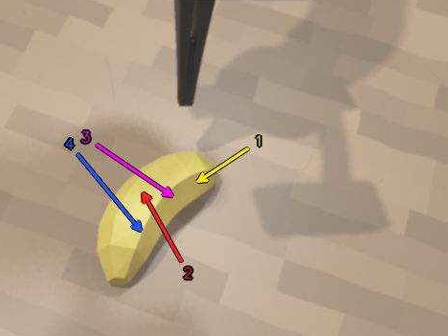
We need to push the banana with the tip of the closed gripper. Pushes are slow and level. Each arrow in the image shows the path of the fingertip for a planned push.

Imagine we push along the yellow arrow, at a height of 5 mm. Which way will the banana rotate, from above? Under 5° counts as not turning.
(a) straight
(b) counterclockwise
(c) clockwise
a
